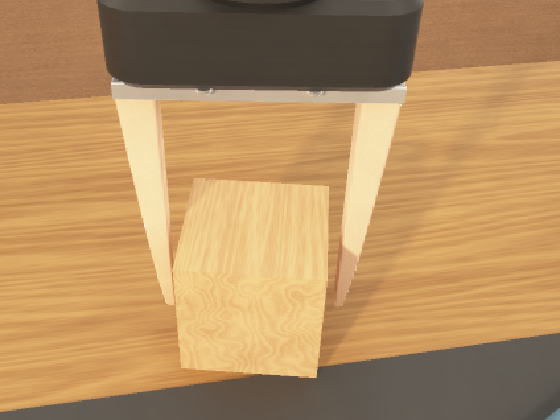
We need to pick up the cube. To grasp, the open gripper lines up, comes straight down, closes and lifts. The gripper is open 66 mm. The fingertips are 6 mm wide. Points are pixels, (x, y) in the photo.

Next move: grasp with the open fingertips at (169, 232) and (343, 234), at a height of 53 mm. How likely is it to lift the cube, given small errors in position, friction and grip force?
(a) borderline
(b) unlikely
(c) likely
a
